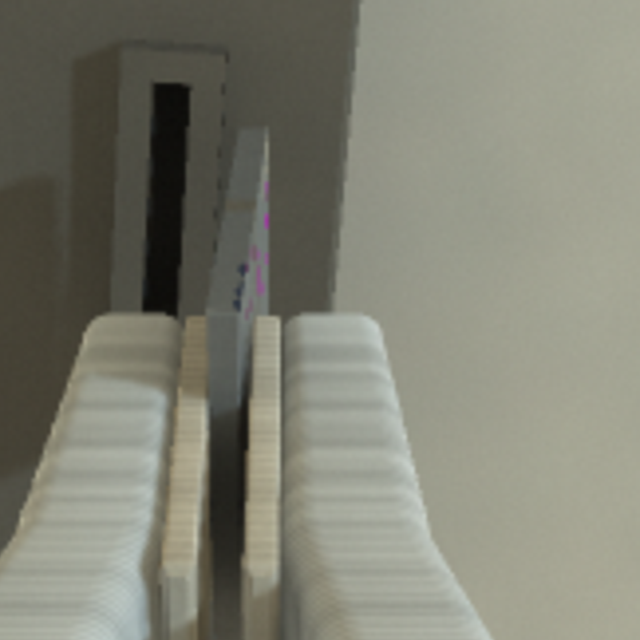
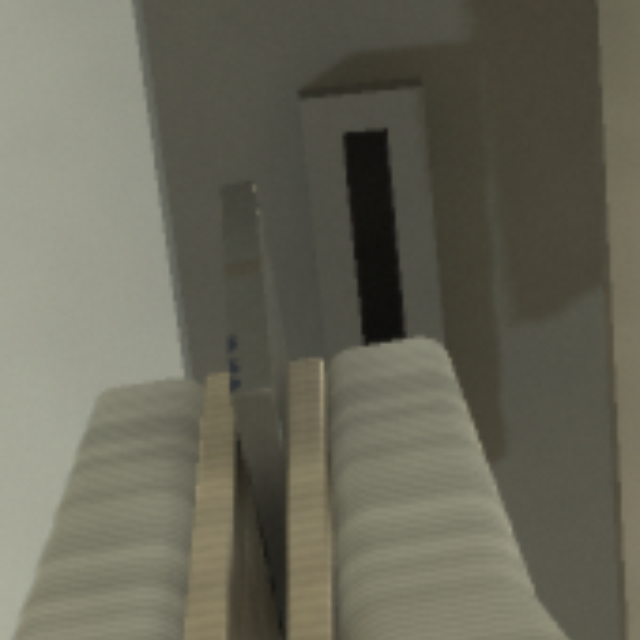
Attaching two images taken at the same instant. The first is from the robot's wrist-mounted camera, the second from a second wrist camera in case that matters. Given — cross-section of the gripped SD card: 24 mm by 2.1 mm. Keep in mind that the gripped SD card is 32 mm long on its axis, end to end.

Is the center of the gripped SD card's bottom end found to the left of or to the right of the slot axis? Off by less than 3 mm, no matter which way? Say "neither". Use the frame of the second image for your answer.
Left
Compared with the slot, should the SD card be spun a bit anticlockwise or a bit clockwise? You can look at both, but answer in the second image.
clockwise
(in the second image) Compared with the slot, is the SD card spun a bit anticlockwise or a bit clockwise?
anticlockwise
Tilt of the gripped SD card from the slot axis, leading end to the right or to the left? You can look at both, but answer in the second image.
Left
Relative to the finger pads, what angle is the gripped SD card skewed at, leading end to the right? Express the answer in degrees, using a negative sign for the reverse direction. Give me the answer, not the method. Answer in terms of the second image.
-2
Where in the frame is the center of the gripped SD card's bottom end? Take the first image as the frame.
(254, 274)
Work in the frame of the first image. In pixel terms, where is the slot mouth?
(164, 231)
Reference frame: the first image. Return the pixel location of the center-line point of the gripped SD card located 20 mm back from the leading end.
(237, 396)
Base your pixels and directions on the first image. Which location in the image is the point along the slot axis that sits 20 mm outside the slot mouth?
(149, 343)
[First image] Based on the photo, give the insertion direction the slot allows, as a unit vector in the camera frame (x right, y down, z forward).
[0.00, -0.42, 0.91]
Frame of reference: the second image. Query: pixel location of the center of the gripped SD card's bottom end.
(272, 357)
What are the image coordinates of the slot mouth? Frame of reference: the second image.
(381, 308)
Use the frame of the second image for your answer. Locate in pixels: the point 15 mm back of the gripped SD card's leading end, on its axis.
(281, 458)
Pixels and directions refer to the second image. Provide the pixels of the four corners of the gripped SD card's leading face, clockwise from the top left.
(220, 185), (253, 179), (320, 517), (289, 523)
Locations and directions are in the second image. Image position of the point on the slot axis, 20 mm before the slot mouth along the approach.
(395, 437)
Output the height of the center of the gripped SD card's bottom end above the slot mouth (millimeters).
7 mm
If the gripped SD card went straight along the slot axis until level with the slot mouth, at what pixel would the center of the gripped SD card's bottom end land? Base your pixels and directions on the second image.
(273, 316)
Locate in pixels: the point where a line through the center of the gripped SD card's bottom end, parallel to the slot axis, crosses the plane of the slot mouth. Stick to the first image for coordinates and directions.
(256, 239)
